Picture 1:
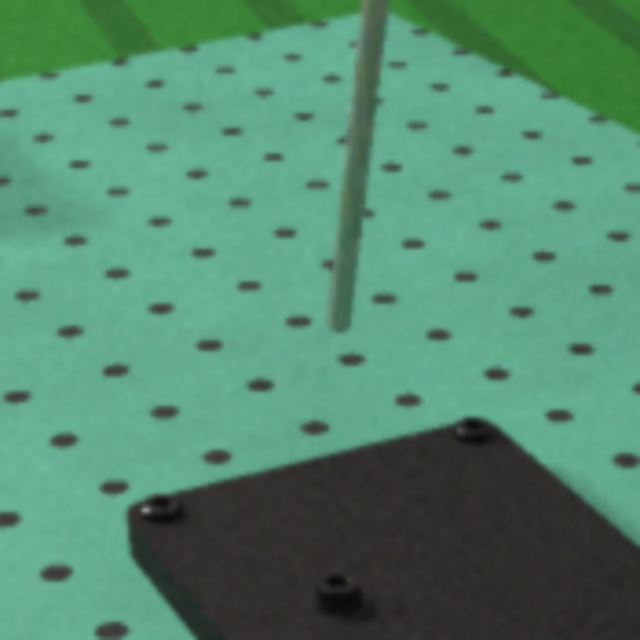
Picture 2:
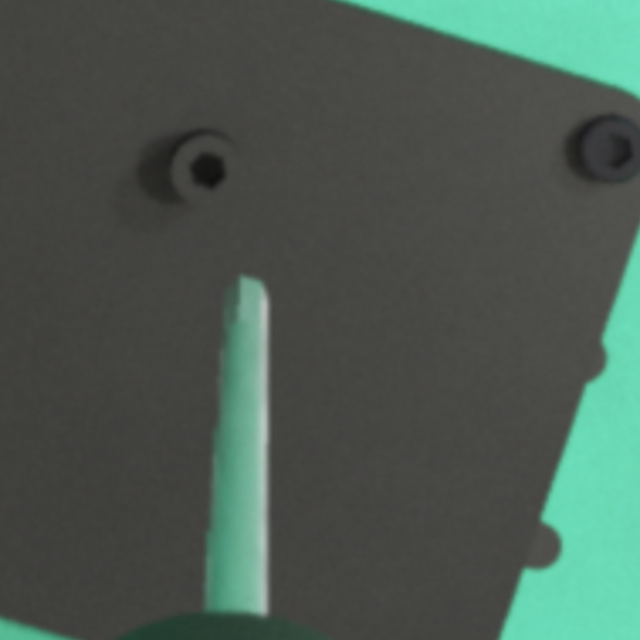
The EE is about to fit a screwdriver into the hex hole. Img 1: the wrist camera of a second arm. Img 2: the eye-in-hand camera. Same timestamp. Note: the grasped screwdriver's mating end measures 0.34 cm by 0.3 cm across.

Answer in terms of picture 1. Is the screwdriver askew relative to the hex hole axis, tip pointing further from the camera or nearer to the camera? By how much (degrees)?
1 degree nearer
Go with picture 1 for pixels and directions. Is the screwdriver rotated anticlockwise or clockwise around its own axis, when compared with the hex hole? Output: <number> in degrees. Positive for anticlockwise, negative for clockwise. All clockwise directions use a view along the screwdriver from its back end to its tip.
2
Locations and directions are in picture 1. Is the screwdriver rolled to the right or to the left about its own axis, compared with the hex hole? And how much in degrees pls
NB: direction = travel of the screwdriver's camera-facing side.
2 degrees right
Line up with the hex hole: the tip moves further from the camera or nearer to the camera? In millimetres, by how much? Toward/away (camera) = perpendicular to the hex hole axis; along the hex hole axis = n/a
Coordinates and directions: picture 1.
2.7 mm nearer
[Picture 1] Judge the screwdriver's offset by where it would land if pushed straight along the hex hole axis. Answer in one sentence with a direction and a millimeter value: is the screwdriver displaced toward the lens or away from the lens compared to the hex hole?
It is displaced 2.7 mm away from the lens.
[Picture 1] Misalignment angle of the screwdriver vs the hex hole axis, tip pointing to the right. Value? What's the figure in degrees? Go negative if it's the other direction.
-8
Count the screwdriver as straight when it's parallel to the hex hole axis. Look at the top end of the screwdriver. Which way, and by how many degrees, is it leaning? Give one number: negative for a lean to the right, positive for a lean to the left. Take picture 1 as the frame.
-8°
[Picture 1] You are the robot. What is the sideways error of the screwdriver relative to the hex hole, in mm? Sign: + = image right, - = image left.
+1.0 mm
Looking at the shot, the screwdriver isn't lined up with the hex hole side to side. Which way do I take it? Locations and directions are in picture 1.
Left
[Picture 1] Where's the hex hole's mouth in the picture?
(337, 580)
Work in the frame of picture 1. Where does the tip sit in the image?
(337, 328)
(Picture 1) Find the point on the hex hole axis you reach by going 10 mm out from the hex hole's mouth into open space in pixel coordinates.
(336, 523)
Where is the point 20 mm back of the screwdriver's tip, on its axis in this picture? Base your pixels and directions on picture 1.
(353, 189)
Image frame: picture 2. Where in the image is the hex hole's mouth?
(207, 171)
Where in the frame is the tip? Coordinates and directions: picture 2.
(246, 295)
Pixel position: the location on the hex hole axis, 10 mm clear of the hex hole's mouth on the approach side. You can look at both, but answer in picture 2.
(212, 190)
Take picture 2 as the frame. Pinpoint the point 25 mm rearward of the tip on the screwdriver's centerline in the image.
(241, 424)
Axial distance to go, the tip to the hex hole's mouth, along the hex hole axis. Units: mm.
39.9 mm
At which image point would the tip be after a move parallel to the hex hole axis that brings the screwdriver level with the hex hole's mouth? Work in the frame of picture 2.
(220, 197)
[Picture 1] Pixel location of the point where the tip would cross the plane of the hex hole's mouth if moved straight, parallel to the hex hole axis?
(344, 571)
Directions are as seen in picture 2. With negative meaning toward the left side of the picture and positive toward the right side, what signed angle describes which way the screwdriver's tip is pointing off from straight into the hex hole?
+4°
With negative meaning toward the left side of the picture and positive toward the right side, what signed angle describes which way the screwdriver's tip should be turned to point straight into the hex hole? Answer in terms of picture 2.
-4°
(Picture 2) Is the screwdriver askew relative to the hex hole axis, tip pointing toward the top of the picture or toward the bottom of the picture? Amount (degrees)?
6 degrees up
